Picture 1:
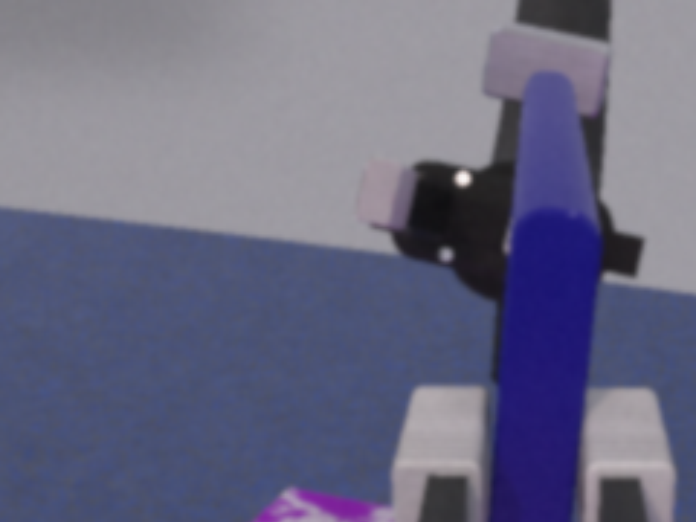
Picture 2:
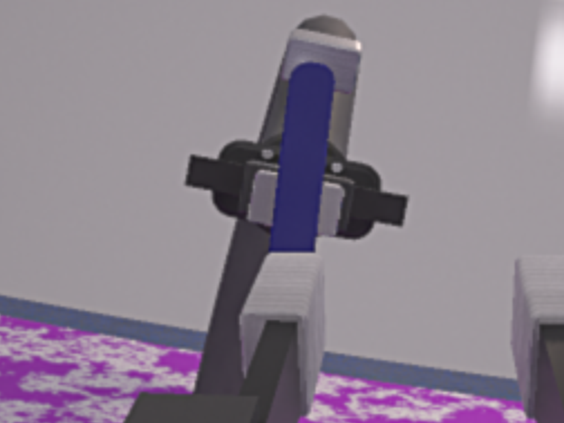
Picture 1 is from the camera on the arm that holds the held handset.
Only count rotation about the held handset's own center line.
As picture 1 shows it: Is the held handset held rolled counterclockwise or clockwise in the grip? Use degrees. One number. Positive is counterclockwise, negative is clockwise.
-4
